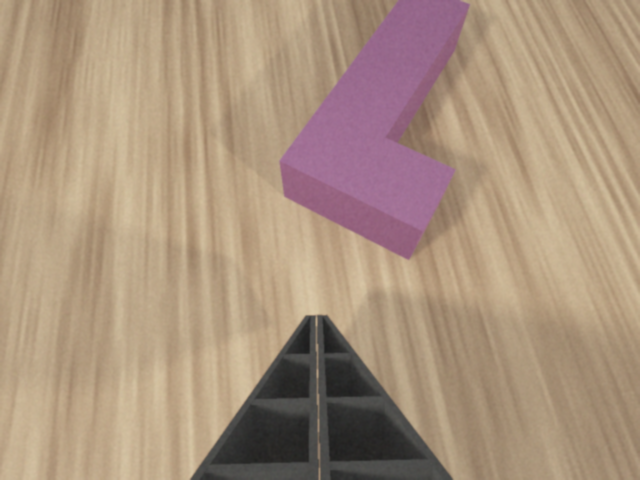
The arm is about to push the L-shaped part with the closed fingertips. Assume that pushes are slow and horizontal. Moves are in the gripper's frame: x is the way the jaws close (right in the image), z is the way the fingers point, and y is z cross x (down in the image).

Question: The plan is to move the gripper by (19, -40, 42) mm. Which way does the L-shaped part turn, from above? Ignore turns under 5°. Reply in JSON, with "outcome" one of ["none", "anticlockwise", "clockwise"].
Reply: {"outcome": "none"}

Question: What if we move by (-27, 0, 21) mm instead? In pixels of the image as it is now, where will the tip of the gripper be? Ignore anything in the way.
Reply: (237, 305)
